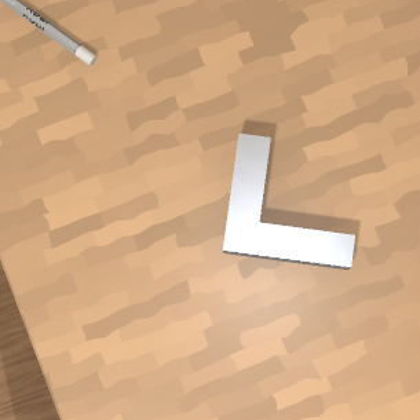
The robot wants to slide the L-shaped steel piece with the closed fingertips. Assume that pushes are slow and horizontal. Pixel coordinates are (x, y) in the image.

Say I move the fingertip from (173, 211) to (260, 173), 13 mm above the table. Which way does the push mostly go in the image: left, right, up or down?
right

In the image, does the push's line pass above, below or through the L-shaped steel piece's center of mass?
Above it

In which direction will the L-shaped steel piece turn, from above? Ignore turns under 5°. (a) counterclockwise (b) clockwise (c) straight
b
